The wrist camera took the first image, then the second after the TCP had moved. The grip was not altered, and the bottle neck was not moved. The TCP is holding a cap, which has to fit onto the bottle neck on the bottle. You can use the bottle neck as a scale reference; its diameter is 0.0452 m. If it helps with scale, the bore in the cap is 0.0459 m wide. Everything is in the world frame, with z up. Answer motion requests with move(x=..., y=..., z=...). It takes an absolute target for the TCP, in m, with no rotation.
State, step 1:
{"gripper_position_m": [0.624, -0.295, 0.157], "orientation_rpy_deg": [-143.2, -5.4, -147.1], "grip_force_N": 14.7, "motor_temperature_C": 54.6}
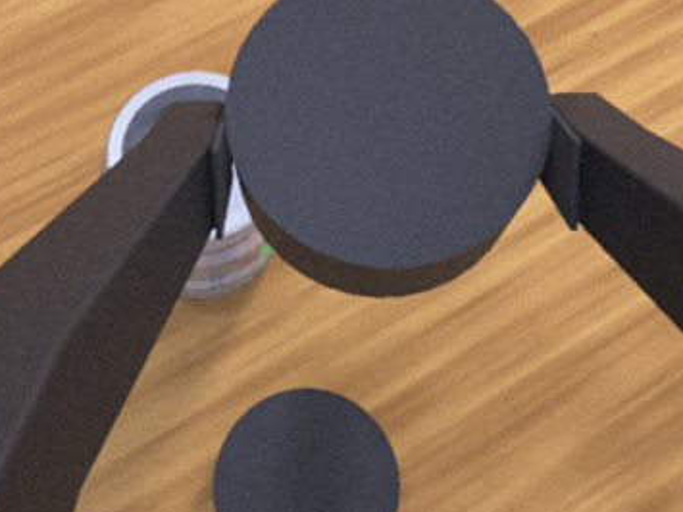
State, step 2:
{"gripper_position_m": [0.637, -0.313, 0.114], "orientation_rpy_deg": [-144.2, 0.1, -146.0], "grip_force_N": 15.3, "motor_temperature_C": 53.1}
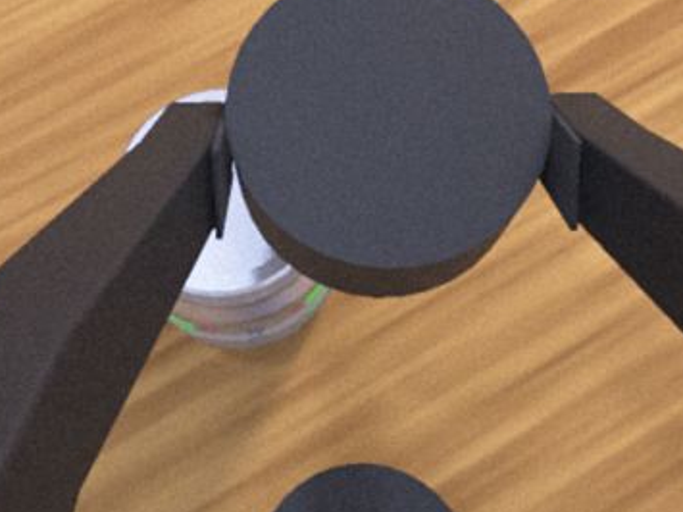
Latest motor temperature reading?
53.1 C

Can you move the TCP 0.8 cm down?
move(x=0.637, y=-0.313, z=0.106)
